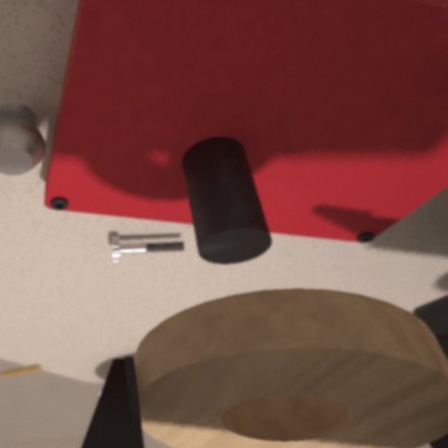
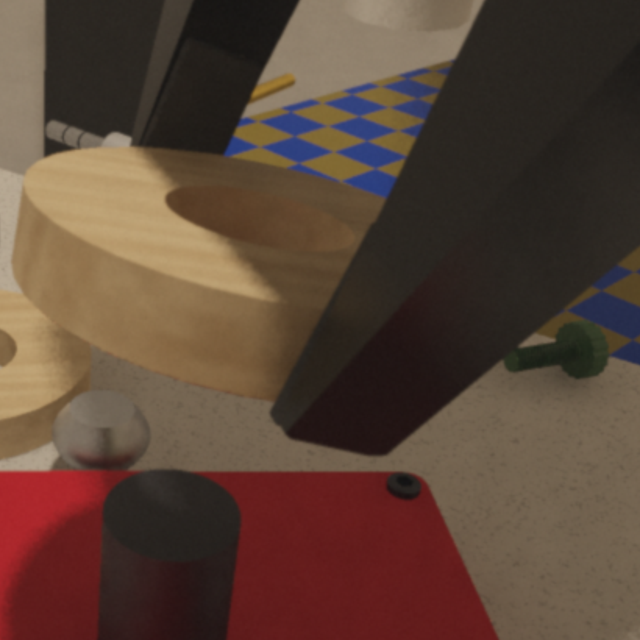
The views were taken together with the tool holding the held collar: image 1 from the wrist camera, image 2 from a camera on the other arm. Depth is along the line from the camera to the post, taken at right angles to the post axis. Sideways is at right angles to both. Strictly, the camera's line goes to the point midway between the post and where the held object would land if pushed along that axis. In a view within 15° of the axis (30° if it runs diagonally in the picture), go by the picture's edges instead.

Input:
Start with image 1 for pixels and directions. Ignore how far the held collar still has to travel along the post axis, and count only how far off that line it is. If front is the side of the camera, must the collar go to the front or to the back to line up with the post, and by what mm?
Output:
To the back, 6.9 mm.

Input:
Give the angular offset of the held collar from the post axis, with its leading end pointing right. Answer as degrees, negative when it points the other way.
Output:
2

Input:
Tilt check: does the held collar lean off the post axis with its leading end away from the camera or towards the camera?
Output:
away

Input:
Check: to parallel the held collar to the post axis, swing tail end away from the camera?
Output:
yes

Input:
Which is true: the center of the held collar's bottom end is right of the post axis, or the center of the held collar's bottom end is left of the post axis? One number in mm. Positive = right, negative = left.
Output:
1.8

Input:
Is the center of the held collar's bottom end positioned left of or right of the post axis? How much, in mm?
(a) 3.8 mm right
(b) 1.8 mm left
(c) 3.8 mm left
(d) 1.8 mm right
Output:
d
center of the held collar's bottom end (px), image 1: (272, 367)
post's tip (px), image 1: (234, 247)
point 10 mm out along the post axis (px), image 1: (242, 280)
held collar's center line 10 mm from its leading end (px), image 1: (282, 415)
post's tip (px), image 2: (171, 512)
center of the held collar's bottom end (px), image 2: (240, 296)
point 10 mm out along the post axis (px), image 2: (176, 456)
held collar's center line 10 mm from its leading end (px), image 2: (257, 223)
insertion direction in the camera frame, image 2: [-0.03, 0.87, 0.49]
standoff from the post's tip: 33.7 mm
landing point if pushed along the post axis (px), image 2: (217, 502)
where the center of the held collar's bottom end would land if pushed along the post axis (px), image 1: (238, 233)

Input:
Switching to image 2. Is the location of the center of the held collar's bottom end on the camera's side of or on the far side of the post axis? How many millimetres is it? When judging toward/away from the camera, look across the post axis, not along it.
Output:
far side, 3.4 mm
